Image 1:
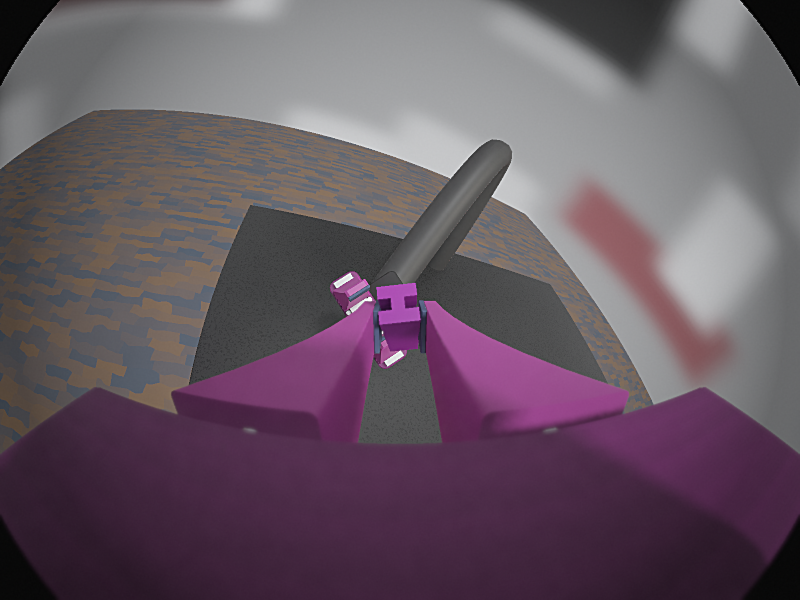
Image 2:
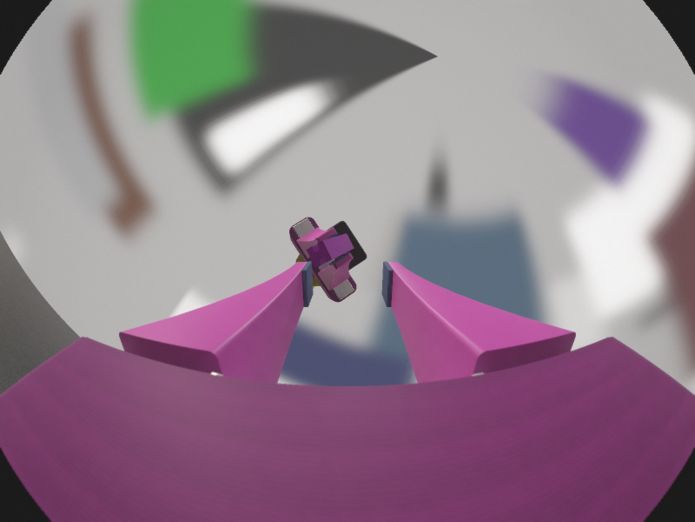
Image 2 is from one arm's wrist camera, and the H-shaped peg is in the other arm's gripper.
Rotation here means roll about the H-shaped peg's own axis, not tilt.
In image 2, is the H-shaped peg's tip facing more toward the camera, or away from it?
toward

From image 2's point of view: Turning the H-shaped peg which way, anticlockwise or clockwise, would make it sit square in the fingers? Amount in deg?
6° anticlockwise

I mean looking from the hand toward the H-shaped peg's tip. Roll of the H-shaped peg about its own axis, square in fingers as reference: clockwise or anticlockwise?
anticlockwise

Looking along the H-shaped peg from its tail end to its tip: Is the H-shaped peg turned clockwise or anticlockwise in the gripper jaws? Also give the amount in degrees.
6° anticlockwise

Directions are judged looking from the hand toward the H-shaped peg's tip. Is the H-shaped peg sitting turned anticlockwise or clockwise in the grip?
anticlockwise
